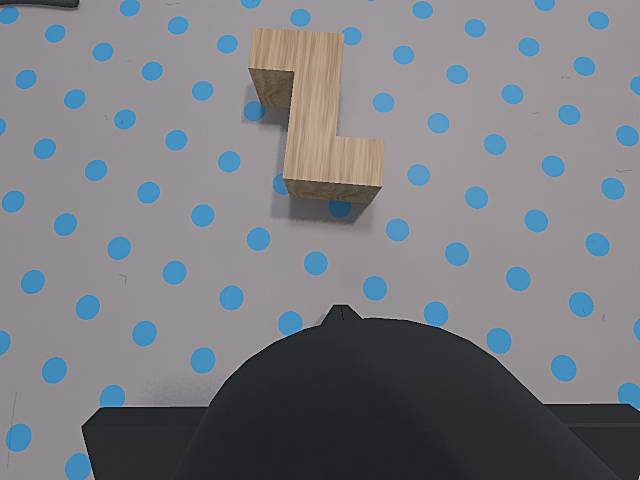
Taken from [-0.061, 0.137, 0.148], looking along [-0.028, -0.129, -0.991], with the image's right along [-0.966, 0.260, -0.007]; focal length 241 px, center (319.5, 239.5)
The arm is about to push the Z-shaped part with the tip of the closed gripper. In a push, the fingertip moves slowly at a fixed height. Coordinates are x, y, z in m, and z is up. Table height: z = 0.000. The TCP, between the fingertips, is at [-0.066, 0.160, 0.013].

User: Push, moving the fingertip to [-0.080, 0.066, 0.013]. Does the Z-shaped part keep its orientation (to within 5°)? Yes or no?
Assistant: Yes

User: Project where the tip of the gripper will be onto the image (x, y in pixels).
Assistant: [320, 147]
